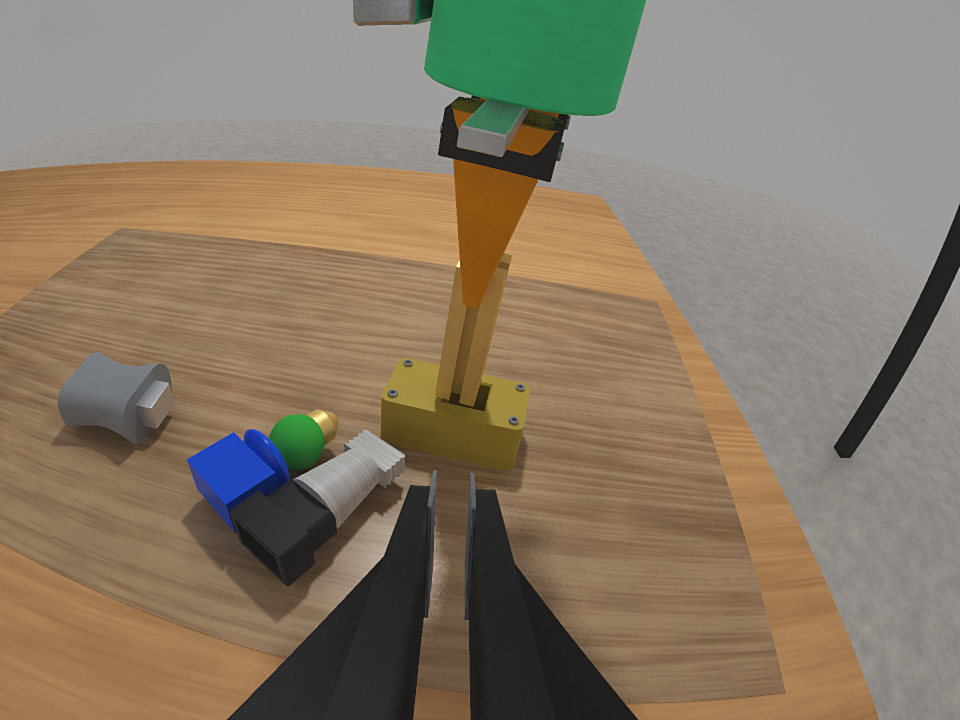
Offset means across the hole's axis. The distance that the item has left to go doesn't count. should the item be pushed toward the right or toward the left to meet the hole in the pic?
toward the right

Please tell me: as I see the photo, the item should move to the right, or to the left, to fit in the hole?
To the right

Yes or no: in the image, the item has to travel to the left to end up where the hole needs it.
No

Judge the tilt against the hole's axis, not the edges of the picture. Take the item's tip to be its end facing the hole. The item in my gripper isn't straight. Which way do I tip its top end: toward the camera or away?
Away from the camera.

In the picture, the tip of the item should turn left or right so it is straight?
right

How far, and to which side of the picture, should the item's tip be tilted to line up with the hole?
2° to the right
